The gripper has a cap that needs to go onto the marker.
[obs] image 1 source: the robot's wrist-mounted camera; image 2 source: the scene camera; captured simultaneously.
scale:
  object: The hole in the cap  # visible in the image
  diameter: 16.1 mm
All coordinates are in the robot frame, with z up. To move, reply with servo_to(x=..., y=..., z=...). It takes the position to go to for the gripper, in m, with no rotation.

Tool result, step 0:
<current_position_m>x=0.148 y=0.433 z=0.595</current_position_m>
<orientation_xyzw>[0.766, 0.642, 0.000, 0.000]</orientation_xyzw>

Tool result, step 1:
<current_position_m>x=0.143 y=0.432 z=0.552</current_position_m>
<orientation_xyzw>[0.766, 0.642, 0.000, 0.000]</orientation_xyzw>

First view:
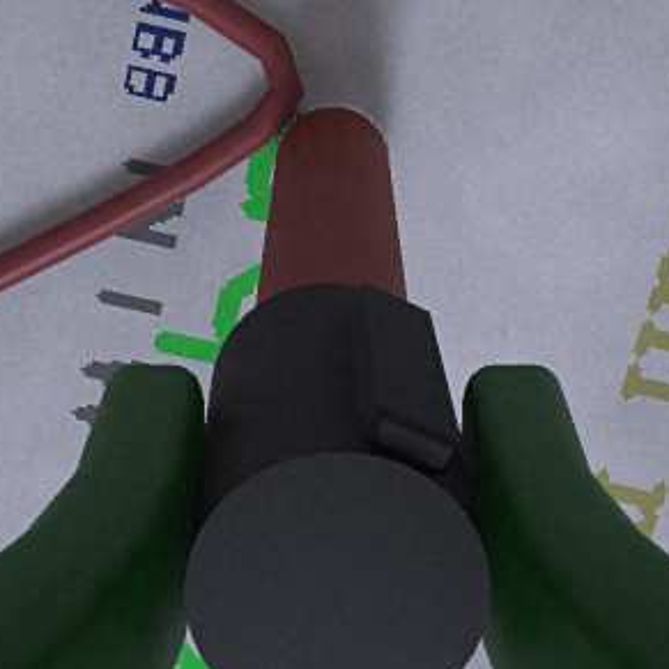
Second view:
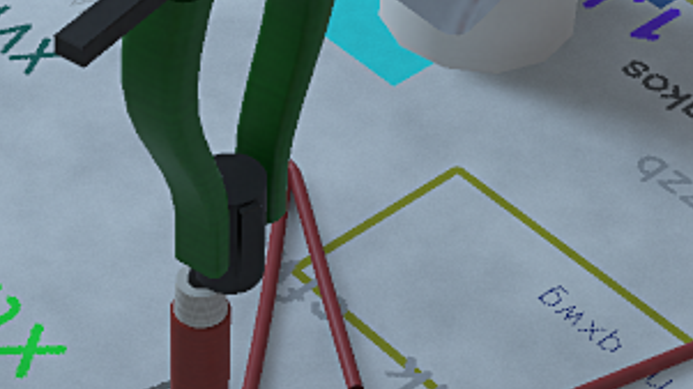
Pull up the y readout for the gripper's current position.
0.432
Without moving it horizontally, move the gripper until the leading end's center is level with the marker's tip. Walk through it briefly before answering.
Now at x=0.143 y=0.432 z=0.552
Move by x=0.000 y=0.000 z=-0.002
x: 0.143 + 0.000 = 0.143
y: 0.432 + 0.000 = 0.432
z: 0.552 - 0.002 = 0.550
So: servo_to(x=0.143, y=0.432, z=0.550)
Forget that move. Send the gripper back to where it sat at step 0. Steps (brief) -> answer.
Now at x=0.143 y=0.432 z=0.552
Move by x=0.005 y=0.001 z=0.043
x: 0.143 + 0.005 = 0.148
y: 0.432 + 0.001 = 0.433
z: 0.552 + 0.043 = 0.595
So: servo_to(x=0.148, y=0.433, z=0.595)
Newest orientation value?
[0.766, 0.642, 0.000, 0.000]
